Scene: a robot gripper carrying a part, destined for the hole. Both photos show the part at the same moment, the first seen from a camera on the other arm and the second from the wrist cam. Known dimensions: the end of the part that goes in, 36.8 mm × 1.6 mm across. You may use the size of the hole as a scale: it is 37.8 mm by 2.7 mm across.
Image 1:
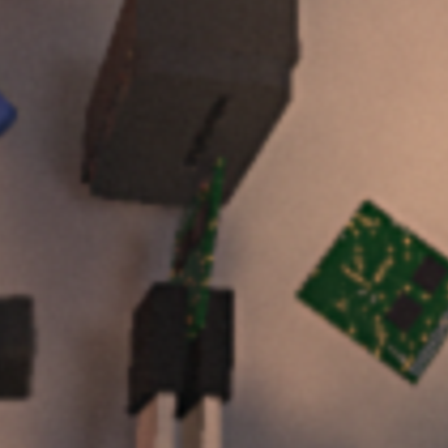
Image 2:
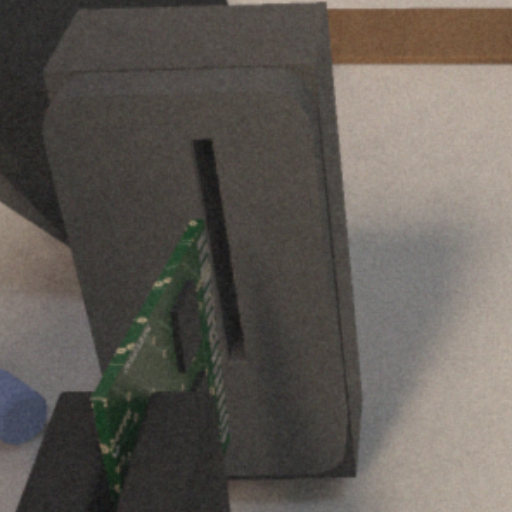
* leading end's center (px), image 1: [200, 193]
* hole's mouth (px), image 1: [205, 134]
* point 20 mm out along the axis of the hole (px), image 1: [204, 211]
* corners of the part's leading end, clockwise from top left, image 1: [218, 155], [225, 157], [183, 226], [176, 225]
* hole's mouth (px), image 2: [221, 258]
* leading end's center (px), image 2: [212, 335]
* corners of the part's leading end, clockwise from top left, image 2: [192, 217], [204, 218], [230, 439], [220, 438]
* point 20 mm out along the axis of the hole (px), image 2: [201, 337]
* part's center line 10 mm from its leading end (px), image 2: [193, 375]
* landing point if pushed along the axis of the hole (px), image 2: [225, 283]
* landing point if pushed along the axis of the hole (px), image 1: [200, 142]
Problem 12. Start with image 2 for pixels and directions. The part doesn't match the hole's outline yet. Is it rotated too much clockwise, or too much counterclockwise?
It's rotated too much clockwise.
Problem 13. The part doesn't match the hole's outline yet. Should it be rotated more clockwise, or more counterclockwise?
It should be rotated more counterclockwise.
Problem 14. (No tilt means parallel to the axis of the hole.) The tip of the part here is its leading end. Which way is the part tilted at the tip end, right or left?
Right
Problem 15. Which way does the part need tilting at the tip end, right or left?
Left
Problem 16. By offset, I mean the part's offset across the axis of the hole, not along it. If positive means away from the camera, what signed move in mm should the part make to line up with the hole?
-4.1 mm
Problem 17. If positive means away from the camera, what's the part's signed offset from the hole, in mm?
+4.1 mm
